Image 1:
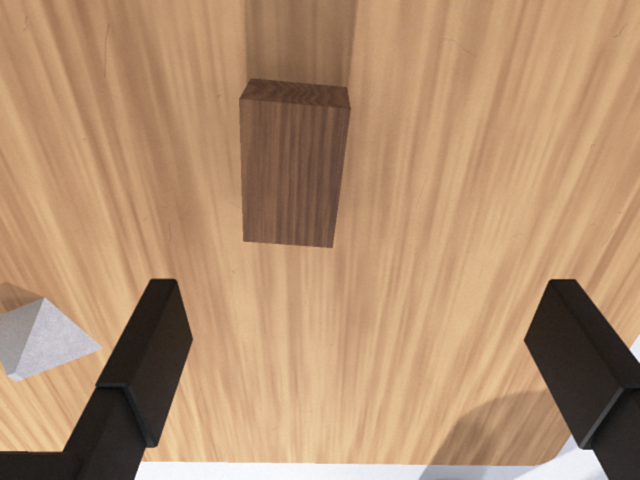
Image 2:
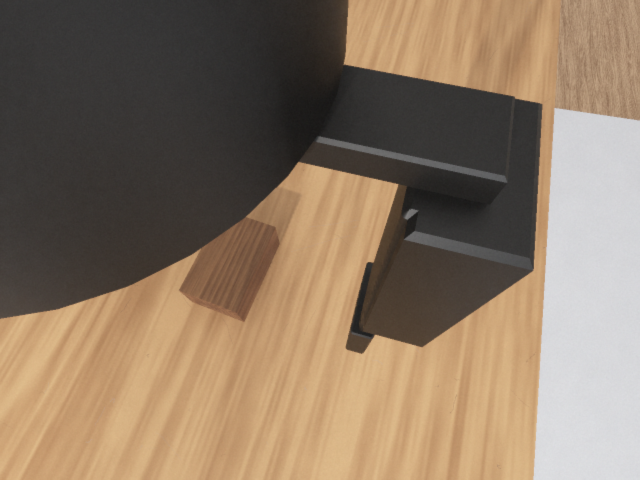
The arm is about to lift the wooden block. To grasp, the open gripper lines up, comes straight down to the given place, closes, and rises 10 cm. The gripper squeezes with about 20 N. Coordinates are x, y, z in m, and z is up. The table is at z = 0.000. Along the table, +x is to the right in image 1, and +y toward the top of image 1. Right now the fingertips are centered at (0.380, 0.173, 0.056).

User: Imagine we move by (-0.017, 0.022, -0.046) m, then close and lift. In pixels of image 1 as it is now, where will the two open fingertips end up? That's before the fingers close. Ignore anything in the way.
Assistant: (162, 164) and (446, 164)

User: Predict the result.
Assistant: It's held firmly, and lifts cleanly.
